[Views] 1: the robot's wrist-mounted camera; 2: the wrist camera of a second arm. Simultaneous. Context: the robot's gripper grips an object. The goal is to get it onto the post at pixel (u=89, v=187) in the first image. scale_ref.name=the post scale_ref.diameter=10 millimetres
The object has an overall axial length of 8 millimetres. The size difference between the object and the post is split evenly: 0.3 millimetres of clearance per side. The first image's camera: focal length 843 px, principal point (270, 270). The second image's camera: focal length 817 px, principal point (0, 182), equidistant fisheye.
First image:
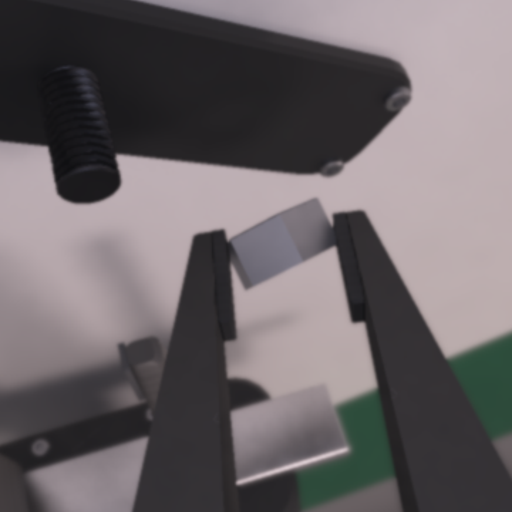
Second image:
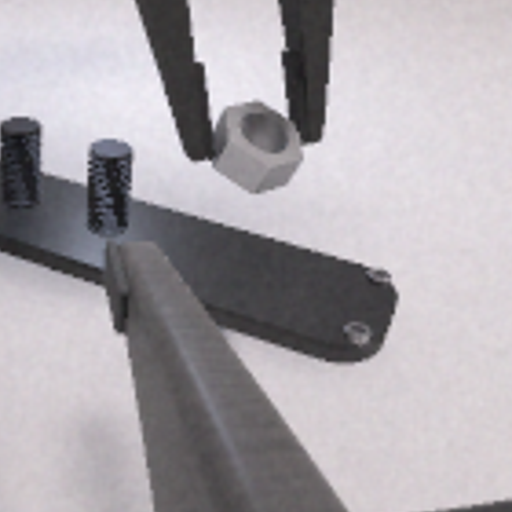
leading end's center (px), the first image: (269, 221)
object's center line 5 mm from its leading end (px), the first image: (282, 248)
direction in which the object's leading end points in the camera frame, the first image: [-0.45, -0.90, 0.01]
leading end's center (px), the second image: (247, 161)
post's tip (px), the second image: (111, 147)
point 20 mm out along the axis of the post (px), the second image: (115, 59)
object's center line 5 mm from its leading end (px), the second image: (257, 144)
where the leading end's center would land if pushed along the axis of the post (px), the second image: (244, 180)
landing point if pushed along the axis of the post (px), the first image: (262, 199)
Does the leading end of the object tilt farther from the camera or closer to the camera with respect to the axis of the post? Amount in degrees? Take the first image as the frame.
closer, 23 degrees
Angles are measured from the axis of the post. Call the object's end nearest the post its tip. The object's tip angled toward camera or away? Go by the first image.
toward
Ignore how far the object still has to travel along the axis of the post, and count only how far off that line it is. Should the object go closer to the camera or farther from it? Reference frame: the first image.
Closer
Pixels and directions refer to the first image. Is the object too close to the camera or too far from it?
Too far
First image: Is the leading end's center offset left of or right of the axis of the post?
right
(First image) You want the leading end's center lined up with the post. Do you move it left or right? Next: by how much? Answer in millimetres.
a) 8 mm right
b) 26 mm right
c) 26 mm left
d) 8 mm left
c
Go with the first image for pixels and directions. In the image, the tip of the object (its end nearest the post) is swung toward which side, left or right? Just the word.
left
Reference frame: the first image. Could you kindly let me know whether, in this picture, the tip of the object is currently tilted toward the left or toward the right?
The tip is tilted toward the left.
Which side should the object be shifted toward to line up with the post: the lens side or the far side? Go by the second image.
the far side
